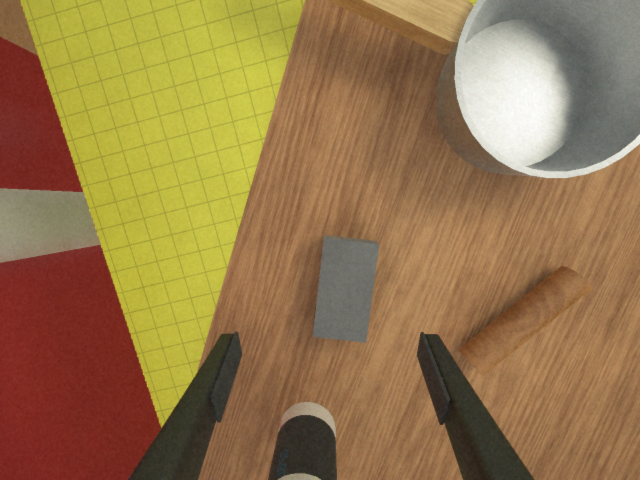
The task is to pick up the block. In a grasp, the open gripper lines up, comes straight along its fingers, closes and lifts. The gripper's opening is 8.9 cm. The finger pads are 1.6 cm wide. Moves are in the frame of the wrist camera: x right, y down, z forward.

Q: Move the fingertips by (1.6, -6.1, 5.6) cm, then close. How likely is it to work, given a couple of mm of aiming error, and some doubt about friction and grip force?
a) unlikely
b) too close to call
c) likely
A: a

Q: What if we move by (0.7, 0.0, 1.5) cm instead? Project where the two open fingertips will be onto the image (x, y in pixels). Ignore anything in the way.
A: (259, 333) and (421, 334)
